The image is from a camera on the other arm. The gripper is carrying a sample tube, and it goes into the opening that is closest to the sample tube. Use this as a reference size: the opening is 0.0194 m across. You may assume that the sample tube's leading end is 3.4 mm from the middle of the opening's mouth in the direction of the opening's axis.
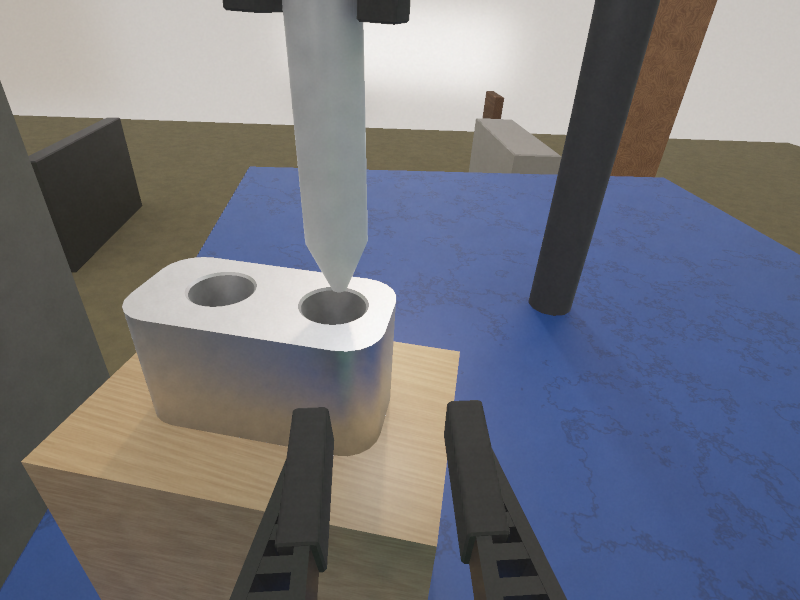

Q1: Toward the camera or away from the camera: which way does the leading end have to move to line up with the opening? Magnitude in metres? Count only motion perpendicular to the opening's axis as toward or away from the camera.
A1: toward, 0.0035 m

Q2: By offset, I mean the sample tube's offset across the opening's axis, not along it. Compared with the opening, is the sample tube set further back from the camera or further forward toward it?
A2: Further back

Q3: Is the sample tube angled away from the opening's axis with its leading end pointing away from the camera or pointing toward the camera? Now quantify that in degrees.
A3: toward, 1.1°

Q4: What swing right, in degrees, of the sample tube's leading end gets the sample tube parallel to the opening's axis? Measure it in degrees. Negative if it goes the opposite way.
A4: -1.9

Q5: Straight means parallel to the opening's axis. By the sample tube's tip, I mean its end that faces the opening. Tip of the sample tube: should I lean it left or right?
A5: Left.
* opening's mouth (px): [333, 304]
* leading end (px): [339, 288]
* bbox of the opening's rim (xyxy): [300, 288, 366, 323]
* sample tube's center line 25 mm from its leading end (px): [334, 208]
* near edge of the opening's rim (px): [334, 323]
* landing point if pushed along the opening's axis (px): [339, 298]
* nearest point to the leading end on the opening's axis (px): [333, 294]
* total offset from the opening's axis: 0.0039 m
